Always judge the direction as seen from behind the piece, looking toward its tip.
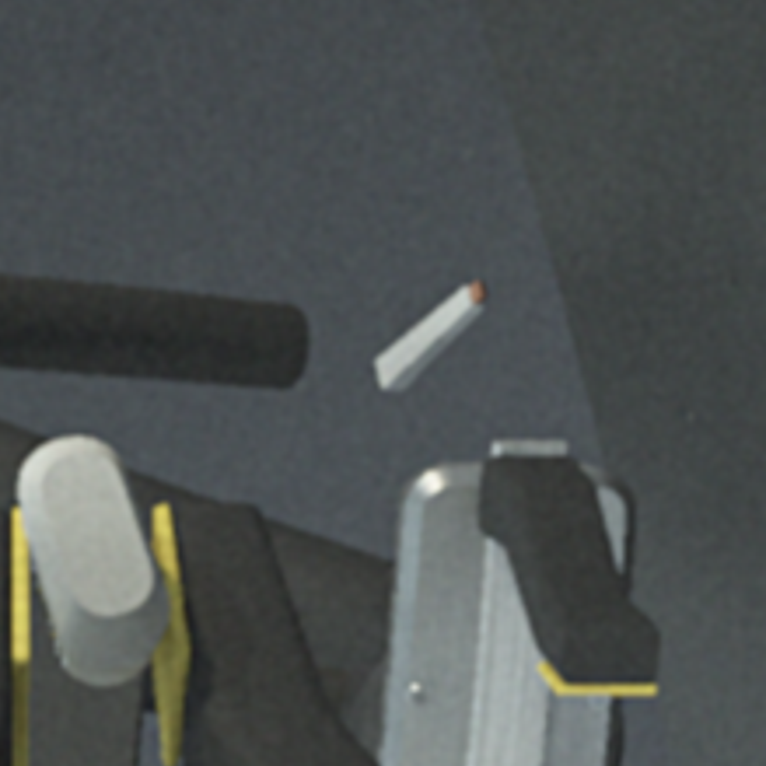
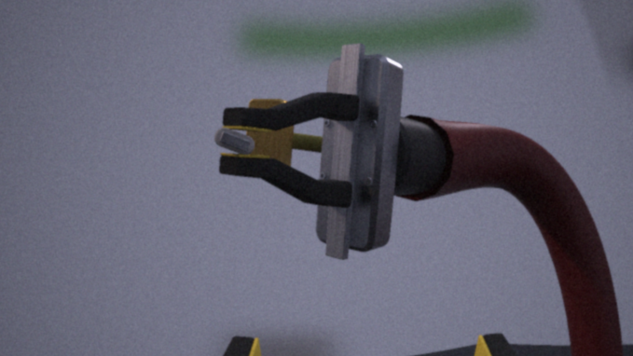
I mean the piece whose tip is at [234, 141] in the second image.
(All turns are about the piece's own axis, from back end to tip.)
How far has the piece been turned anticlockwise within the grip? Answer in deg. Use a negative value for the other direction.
17

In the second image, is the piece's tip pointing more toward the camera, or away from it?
toward
